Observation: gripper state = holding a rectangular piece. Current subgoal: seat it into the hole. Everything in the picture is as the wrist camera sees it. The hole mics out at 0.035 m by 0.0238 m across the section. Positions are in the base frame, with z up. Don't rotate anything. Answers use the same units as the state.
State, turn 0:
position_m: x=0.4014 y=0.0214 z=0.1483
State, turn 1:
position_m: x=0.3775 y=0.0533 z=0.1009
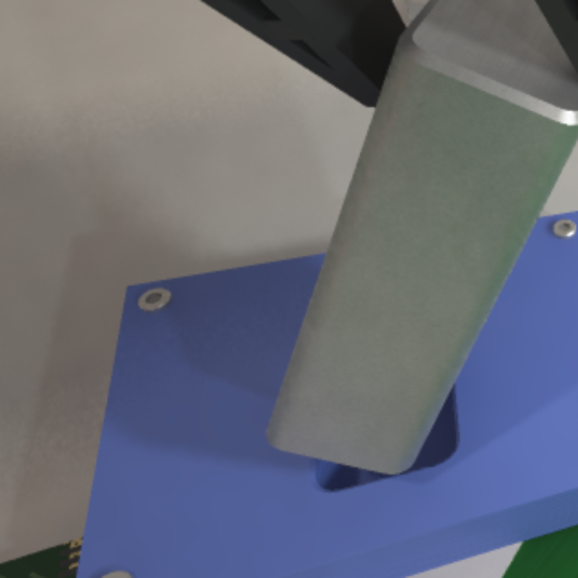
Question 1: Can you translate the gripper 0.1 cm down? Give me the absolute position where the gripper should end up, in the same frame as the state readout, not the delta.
x=0.3775 y=0.0533 z=0.0999
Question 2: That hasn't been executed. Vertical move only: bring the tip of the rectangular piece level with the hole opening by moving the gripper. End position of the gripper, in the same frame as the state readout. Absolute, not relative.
x=0.3775 y=0.0533 z=0.0892
